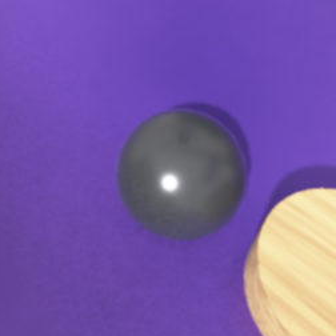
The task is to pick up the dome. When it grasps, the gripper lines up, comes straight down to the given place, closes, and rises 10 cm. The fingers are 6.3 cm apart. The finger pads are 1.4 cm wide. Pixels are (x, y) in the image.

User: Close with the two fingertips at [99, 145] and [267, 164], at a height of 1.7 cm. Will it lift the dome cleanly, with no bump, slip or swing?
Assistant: No
